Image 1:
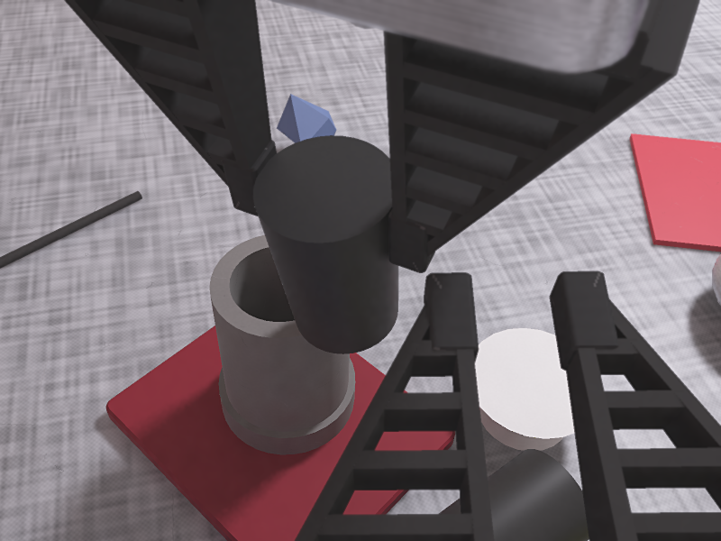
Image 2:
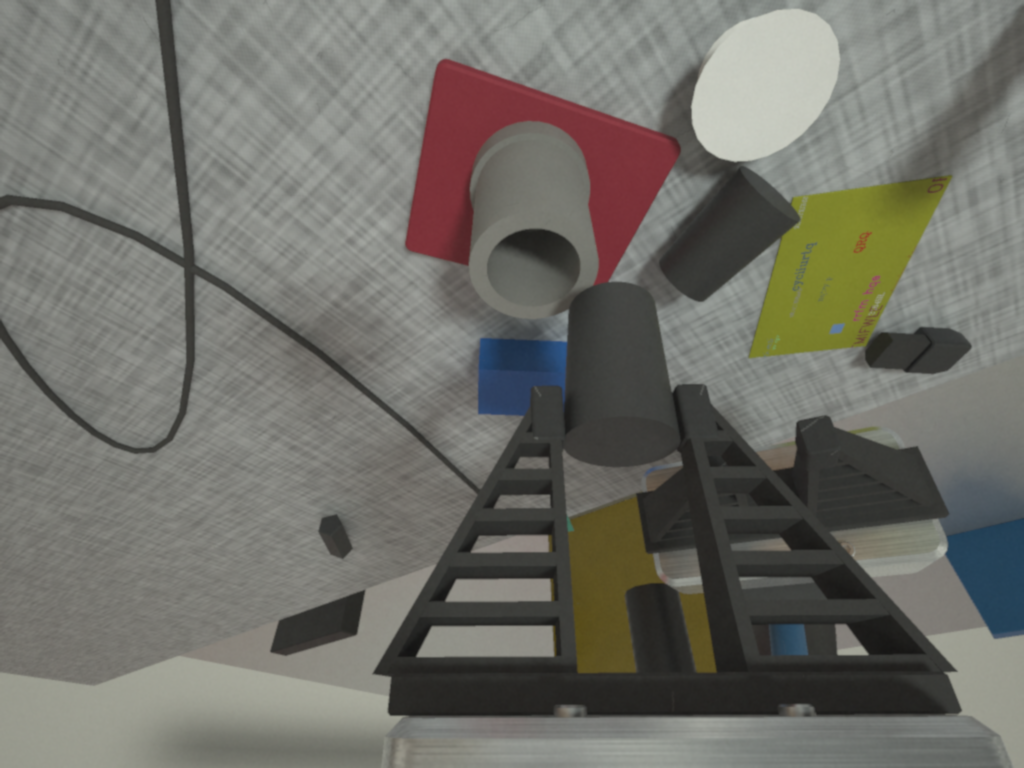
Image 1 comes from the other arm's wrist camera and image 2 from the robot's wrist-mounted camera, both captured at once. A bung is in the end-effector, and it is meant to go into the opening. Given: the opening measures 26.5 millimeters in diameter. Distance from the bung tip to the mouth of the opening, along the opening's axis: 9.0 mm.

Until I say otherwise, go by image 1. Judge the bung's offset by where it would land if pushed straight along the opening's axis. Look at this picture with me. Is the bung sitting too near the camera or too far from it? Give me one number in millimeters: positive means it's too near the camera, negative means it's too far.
+17.1 mm
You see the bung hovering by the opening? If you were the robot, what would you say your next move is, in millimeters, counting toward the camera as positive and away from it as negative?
-17.1 mm
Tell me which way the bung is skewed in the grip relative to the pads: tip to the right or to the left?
right
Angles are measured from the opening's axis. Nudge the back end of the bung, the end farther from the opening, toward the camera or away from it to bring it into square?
Away from it
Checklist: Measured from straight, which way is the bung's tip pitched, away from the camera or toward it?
The tip is pitched 6° away from the camera.
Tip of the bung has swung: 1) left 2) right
2
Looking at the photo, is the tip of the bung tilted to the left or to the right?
To the right.
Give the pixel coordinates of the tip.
[346, 308]
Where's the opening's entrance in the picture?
[281, 281]
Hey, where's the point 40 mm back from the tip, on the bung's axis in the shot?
[326, 190]
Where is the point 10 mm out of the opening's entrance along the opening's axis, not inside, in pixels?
[280, 254]
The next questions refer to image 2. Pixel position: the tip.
[611, 311]
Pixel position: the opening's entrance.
[533, 270]
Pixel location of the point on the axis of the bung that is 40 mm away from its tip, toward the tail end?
[619, 440]
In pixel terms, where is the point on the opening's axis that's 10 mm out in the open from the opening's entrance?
[534, 292]
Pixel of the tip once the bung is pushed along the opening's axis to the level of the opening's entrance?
[607, 291]
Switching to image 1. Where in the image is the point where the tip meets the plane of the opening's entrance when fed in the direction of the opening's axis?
[345, 333]
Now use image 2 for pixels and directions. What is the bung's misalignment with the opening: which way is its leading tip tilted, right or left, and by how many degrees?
Right, 5 degrees
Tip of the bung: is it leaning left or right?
Right.
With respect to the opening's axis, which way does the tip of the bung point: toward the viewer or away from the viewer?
toward
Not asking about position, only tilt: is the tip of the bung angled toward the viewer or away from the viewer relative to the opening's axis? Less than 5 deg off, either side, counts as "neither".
toward
